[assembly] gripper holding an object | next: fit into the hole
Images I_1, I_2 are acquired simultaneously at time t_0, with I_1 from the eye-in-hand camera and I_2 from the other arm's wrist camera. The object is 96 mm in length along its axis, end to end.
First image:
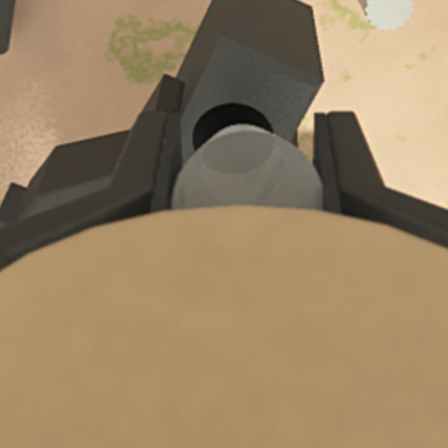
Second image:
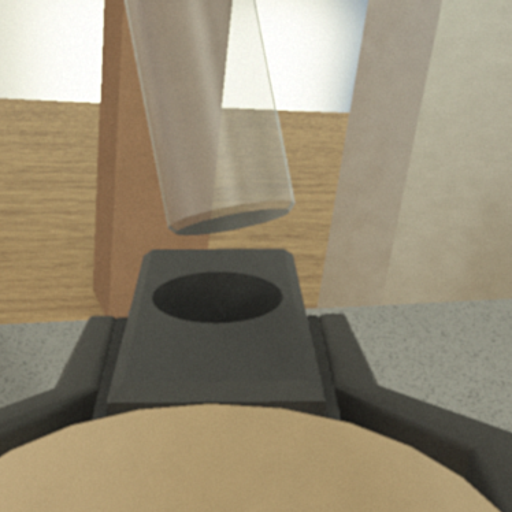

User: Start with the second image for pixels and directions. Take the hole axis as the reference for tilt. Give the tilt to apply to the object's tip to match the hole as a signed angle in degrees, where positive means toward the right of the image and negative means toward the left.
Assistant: -10°
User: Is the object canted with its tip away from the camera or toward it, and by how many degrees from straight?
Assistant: Tip toward the camera, 26°
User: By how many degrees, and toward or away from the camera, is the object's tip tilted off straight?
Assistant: 26 degrees, toward the camera.
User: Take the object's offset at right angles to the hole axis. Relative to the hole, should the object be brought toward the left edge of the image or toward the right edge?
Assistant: It should be brought toward the left edge.
